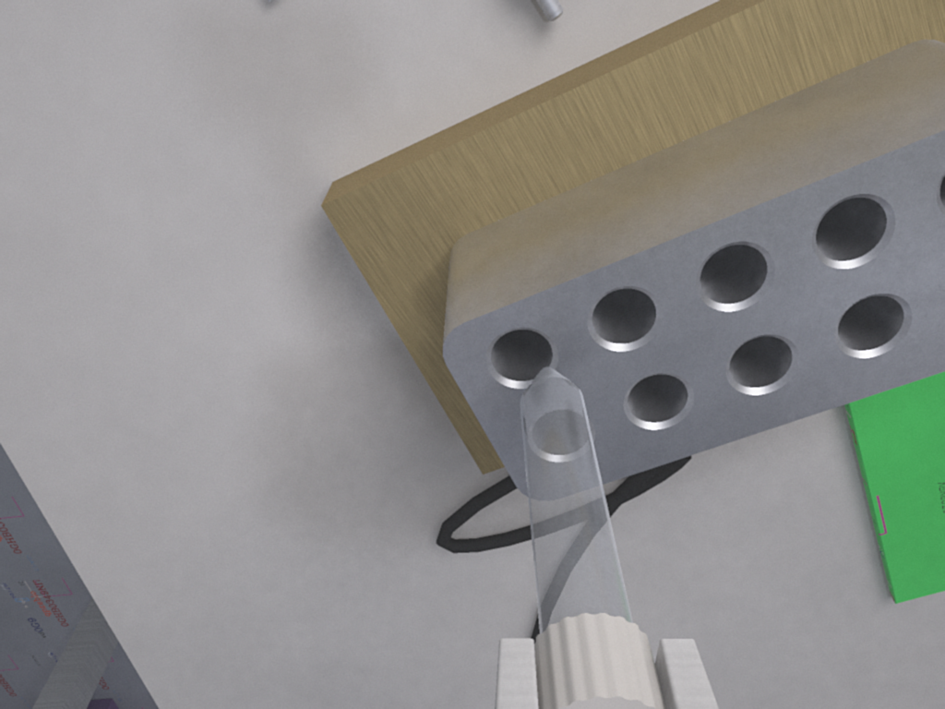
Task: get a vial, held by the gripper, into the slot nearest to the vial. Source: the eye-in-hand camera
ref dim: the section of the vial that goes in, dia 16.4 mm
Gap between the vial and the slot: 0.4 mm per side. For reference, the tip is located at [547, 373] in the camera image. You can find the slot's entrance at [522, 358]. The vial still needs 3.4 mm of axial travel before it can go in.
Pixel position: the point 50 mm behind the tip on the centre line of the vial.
[566, 497]

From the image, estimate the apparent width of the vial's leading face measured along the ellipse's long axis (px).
15 px

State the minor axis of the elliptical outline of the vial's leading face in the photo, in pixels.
12 px

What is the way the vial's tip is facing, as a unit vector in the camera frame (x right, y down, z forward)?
[0.00, -0.51, 0.86]

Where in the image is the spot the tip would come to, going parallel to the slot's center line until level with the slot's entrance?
[546, 366]

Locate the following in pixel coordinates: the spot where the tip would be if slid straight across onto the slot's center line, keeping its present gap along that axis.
[522, 365]

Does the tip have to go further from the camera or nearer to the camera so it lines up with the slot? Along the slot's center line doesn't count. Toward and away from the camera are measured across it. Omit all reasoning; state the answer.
nearer

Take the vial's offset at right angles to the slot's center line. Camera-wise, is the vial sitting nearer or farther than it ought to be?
farther

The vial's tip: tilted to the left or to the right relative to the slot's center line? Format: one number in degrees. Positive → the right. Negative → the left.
0

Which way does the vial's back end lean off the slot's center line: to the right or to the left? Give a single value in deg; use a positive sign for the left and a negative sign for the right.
0

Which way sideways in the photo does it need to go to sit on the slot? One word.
left

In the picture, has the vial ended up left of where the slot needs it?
No

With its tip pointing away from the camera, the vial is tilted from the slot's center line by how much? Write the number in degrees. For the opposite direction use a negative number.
2

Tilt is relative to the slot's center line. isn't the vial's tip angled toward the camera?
no
